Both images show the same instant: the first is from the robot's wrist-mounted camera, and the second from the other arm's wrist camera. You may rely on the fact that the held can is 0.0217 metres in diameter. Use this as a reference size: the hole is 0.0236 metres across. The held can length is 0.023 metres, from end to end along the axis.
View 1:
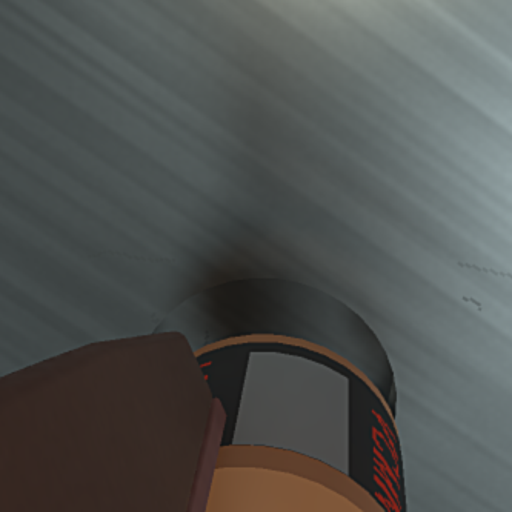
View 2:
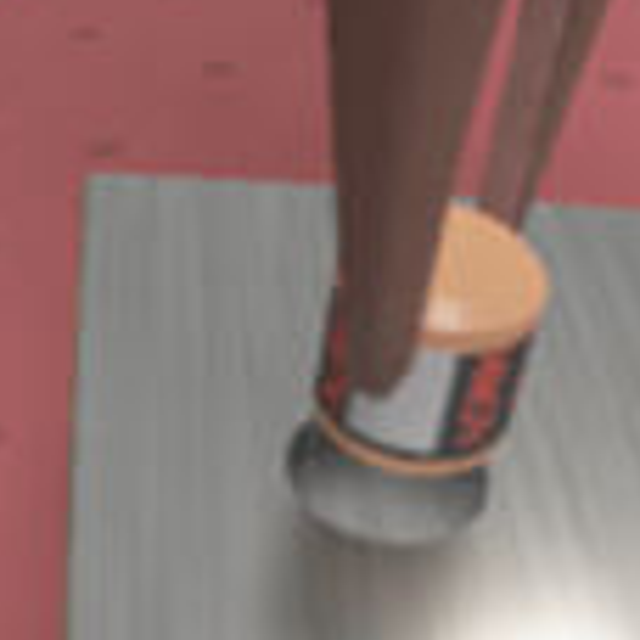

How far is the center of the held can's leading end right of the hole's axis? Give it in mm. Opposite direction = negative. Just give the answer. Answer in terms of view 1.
0.8
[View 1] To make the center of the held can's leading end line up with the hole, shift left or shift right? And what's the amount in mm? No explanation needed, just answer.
left, 0.8 mm
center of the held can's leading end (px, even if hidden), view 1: (267, 445)
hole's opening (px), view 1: (264, 401)
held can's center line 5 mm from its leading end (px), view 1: (262, 480)
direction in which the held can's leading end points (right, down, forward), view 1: [0.00, -0.25, 0.97]
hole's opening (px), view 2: (388, 468)
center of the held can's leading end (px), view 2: (407, 419)
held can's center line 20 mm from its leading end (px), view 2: (441, 271)
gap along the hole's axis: 7.9 mm
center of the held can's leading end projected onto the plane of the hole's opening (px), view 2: (395, 472)
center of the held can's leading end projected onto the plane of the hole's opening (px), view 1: (274, 398)
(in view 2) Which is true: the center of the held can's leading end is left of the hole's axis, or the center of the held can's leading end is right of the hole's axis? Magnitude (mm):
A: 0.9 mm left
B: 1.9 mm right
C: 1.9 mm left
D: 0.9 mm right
D
